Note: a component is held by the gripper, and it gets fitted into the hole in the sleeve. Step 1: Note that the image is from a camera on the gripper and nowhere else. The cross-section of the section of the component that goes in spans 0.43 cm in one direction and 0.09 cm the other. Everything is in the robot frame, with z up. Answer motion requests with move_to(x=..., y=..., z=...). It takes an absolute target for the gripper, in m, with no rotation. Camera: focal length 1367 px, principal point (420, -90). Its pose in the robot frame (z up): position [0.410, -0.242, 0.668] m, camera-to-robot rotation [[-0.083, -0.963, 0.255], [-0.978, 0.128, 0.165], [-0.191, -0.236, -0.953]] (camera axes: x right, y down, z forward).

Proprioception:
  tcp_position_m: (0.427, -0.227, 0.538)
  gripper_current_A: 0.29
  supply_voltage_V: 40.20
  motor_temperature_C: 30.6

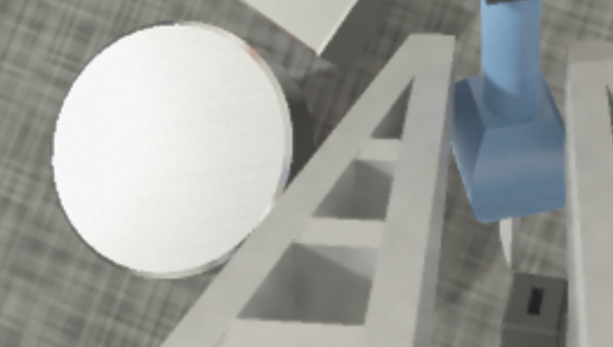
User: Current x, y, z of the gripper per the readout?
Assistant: (0.427, -0.227, 0.538)

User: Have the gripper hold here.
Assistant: move_to(x=0.427, y=-0.227, z=0.538)
